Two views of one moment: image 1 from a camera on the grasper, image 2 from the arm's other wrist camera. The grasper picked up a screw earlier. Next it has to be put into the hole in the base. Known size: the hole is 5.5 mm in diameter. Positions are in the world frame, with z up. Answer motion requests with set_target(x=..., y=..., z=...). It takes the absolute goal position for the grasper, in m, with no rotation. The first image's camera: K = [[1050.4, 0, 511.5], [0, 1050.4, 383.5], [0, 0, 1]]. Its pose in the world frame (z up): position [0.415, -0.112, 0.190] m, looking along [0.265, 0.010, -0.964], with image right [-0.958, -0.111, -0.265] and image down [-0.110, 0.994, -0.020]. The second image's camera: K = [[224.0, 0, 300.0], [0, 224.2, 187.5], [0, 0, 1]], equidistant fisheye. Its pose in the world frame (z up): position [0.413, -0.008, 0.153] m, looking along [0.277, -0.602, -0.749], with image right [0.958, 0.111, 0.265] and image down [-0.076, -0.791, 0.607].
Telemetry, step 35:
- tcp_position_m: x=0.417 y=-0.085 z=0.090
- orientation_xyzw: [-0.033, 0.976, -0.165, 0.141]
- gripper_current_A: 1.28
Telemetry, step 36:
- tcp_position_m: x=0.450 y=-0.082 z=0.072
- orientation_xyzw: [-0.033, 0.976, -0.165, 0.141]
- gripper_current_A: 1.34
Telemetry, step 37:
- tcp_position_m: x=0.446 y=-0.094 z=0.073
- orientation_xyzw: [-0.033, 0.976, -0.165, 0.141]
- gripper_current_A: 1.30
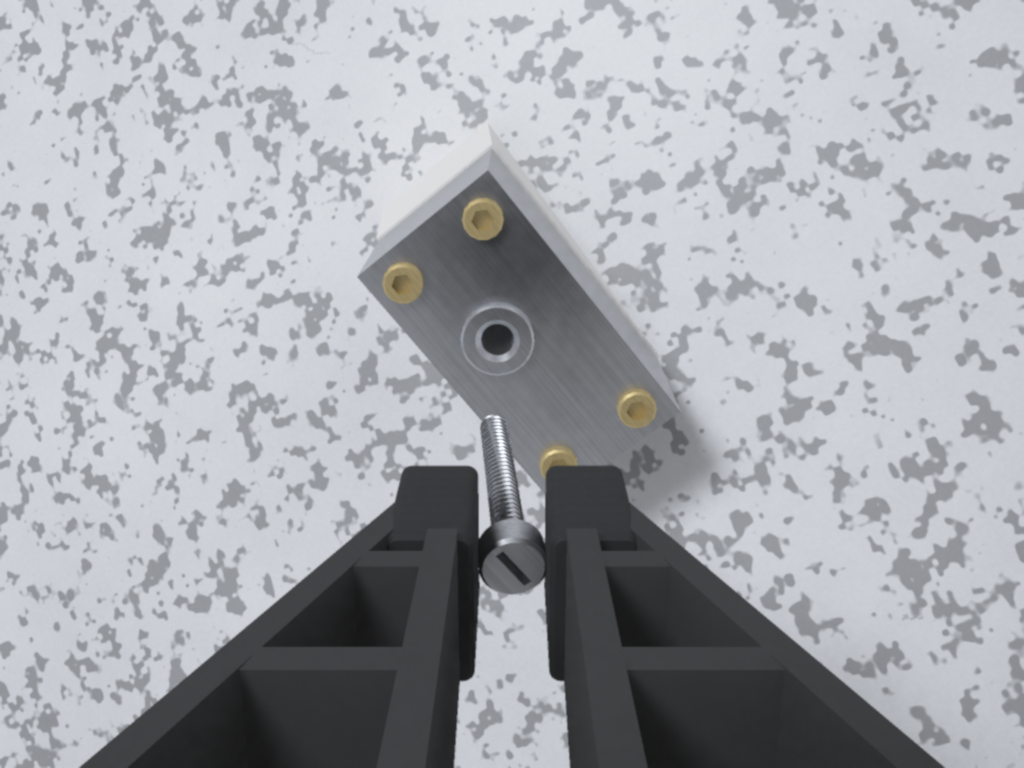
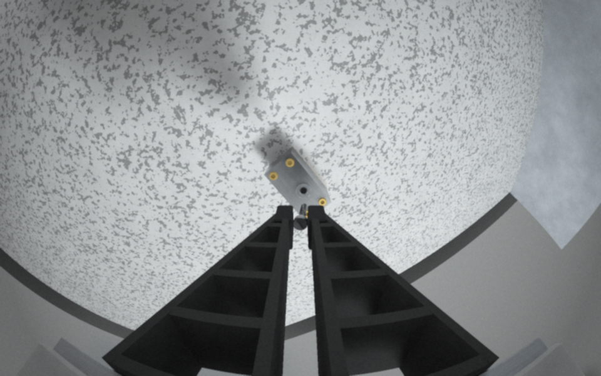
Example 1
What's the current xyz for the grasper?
x=0.446 y=-0.094 z=0.073

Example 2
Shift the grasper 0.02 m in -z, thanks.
set_target(x=0.446, y=-0.094, z=0.053)

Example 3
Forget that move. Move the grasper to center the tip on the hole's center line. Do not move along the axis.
set_target(x=0.446, y=-0.096, z=0.074)

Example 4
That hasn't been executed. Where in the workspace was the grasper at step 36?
x=0.450 y=-0.082 z=0.072
